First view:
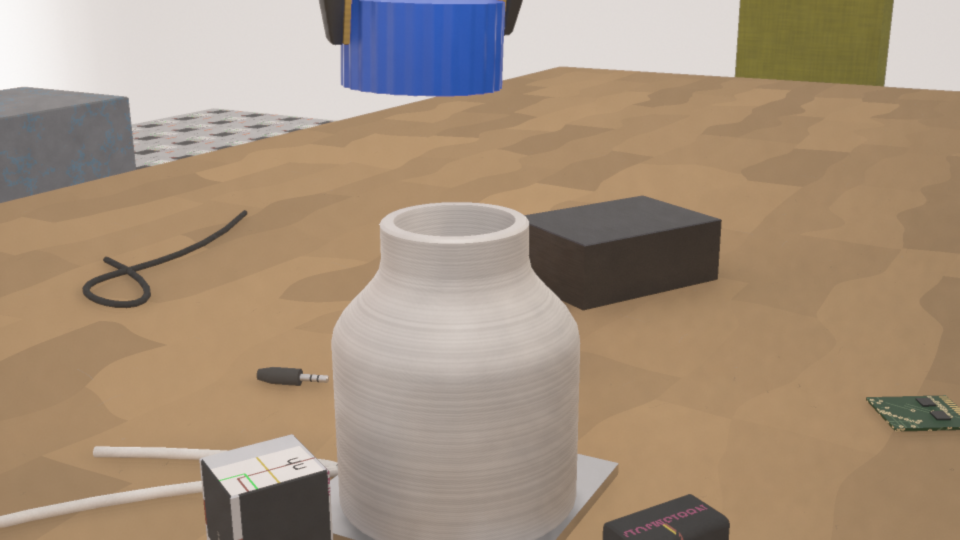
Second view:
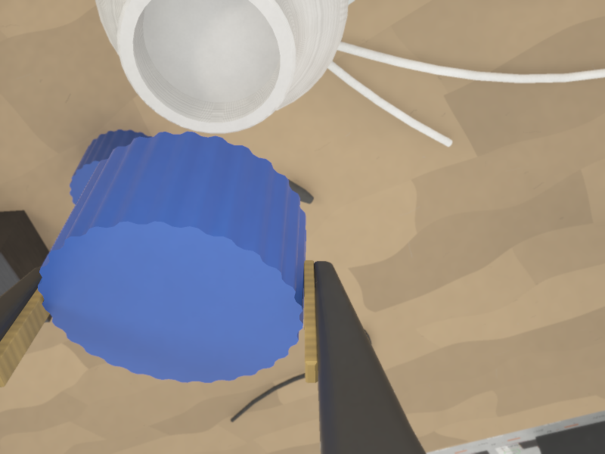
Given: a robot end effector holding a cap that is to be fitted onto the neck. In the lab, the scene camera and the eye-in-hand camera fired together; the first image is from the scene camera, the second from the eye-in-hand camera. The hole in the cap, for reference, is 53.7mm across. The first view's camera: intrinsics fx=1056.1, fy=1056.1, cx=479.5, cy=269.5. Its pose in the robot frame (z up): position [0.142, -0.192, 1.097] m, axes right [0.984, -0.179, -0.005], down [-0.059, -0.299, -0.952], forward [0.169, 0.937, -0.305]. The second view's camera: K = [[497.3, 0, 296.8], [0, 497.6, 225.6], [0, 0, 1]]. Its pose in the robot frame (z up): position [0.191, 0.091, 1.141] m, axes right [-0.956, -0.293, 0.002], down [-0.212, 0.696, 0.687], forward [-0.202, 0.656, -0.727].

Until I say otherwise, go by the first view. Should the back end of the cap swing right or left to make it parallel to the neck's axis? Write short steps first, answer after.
Leading end at (421, 85)
20 mm back along its center line: (422, 28)
If it were straight, that would be at (420, 28)
The difference has a component of 2.0 px right
At about 2.85 px/mm, that's 2.0 / 2.85 = 0.7 mm
Its back end leans asin(0.7 / 20) = 2° that way, so its leading end points left
Answer: left
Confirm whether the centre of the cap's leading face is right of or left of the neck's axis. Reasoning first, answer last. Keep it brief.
Leading end at (421, 85), neck at (454, 219)
Gap along the axis ≈ 43.4 mm
Pushed straight on, it lands at (424, 204)
Its miss has a component of 29.9 px left
Scale that way ≈ 2.79 px/mm
Offset = 29.9 / 2.79 = 10.7 mm
Answer: left
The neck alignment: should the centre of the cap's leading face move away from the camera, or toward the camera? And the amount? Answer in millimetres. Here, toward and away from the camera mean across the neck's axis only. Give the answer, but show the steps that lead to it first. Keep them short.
The first view: leading end at (421, 85), neck at (454, 219)
The second view: leading end at (198, 224), neck at (207, 59)
Let g be the gap along the axis, d the offset away from the first view's camera, and s the offset to the right in the first view
s ≈ -10.7 mm
In the first view it looks 47.9 mm out along the axis: 0.97 g + 0.26 d = 47.9
In the second view it looks 40.4 mm out along the axis: 0.45 g + 0.89 d - 0.05 s = 40.4
Solving: g = 43.2 mm, d = 22.9 mm
Answer: 22.9 mm toward
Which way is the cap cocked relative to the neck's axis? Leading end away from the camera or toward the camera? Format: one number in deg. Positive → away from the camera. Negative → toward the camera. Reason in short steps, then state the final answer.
If it were straight, the cap would be seen about 82° from end-on
It's seen about 83° from end-on
Its back end leans 83 - 82 = 1° away from the camera, so its leading end points toward the camera
Answer: -1
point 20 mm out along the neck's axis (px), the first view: (453, 163)
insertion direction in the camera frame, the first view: [0.01, 0.95, 0.30]
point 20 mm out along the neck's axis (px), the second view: (197, 93)
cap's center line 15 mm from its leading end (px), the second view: (187, 266)
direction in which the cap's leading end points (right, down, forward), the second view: [0.04, -0.69, 0.73]
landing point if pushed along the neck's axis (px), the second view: (217, 133)
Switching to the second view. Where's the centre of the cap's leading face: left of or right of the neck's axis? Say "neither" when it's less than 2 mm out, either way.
right
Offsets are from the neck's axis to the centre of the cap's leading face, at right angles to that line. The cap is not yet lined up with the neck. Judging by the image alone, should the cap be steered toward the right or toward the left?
Toward the left
